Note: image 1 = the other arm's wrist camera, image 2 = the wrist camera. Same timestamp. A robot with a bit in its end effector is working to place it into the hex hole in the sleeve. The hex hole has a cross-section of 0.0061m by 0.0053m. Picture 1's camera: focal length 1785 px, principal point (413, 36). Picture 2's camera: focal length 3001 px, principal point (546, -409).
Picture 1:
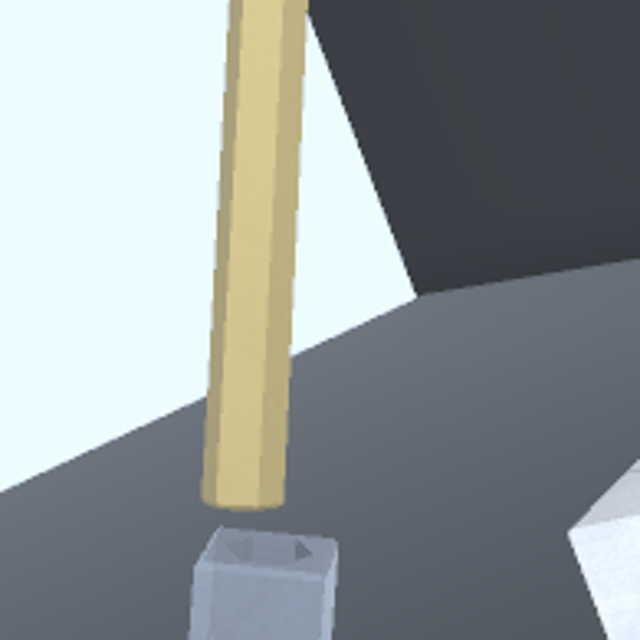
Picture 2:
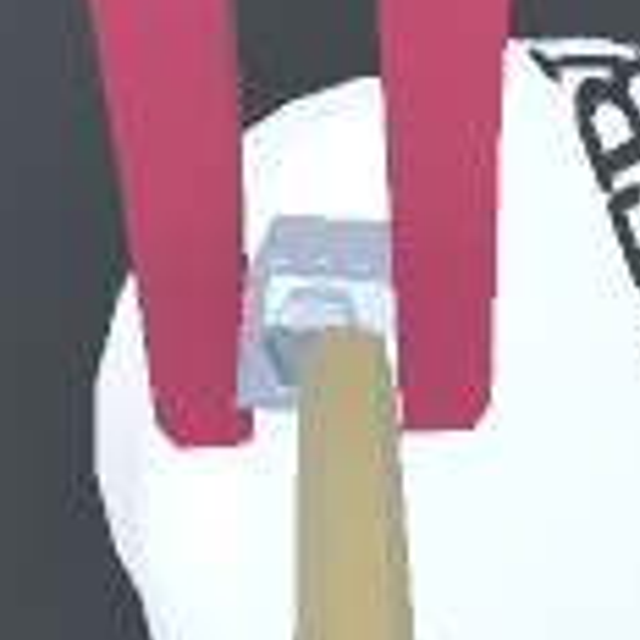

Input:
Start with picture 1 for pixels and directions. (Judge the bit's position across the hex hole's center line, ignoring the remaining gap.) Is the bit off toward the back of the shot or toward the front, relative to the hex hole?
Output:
Toward the back
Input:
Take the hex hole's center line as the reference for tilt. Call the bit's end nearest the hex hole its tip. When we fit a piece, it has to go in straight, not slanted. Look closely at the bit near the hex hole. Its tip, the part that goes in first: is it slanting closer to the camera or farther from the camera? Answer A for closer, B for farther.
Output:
A
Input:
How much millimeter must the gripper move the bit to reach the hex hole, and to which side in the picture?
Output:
2 mm to the right
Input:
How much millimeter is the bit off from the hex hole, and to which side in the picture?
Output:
2 mm to the left
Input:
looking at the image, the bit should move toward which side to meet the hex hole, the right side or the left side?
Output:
the right side
